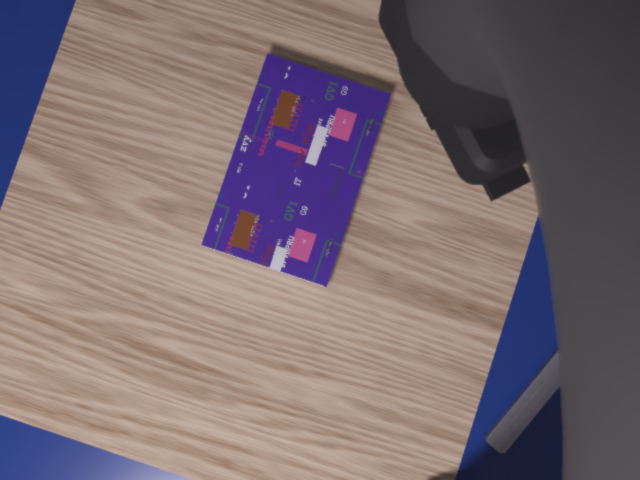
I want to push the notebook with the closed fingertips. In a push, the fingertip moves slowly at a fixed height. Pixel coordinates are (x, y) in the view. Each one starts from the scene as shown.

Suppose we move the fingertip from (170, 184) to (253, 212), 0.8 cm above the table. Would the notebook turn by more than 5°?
Yes.

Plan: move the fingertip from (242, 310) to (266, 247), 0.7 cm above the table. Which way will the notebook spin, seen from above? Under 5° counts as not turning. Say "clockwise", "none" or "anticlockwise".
none

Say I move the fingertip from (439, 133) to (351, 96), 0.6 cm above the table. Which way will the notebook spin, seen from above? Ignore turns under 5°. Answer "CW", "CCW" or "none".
CCW

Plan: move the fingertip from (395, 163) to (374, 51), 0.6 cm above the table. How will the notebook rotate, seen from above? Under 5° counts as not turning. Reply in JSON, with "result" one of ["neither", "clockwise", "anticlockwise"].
{"result": "anticlockwise"}

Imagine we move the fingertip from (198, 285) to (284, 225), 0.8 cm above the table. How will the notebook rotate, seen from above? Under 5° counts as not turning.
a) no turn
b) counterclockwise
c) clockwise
b

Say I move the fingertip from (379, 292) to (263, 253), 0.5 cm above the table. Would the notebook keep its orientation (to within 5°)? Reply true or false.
false

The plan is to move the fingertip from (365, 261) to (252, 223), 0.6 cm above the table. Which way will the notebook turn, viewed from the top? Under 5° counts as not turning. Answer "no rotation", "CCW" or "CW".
CW

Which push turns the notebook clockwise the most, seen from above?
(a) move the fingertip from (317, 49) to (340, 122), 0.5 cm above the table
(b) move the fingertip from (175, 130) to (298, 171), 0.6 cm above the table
(a)

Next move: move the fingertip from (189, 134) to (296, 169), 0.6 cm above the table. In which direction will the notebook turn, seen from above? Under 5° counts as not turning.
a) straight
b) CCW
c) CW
a

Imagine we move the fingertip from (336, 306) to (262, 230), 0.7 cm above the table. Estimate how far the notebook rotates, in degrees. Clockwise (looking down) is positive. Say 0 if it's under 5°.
24
